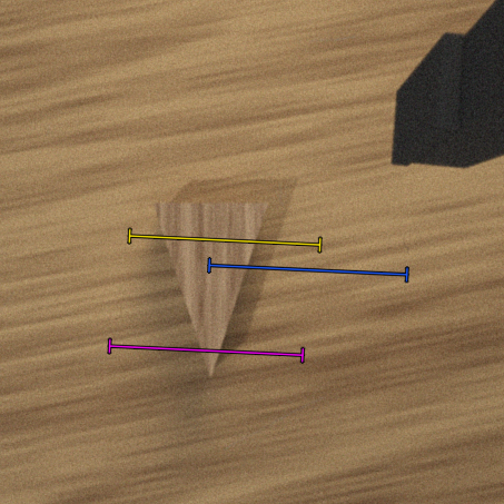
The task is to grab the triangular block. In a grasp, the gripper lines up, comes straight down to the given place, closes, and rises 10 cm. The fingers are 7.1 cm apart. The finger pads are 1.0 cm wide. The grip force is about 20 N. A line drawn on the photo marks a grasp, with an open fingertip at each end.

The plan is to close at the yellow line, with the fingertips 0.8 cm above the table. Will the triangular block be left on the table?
No.
